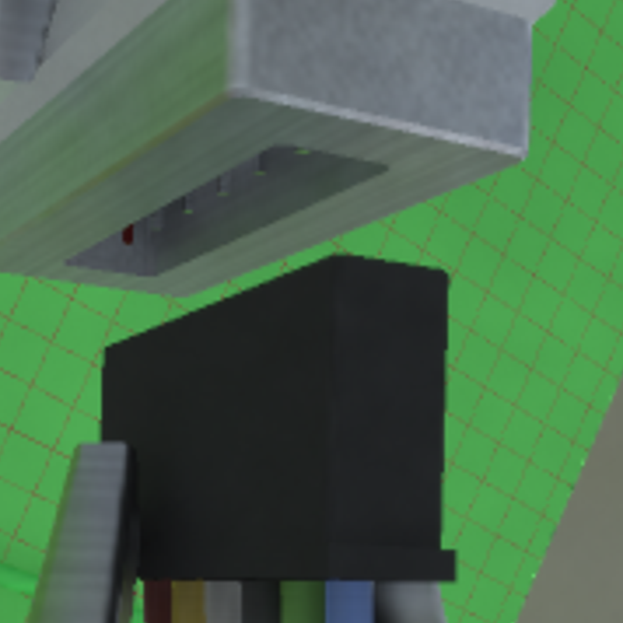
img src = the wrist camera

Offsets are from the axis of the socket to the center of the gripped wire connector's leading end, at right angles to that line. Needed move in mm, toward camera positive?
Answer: -6.6 mm
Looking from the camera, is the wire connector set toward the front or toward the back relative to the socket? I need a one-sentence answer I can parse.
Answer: It is set toward the front.
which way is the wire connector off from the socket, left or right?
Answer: right
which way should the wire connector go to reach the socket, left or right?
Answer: left
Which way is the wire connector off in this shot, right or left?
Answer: It's off to the right.
